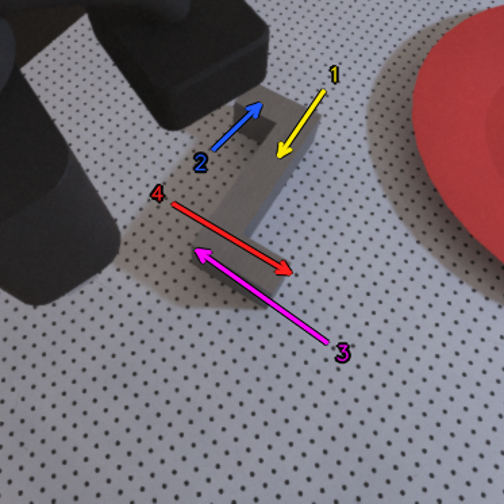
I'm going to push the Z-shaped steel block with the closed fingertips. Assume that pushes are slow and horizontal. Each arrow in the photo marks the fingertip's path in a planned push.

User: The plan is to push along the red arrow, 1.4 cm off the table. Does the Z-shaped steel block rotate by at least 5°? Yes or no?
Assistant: Yes
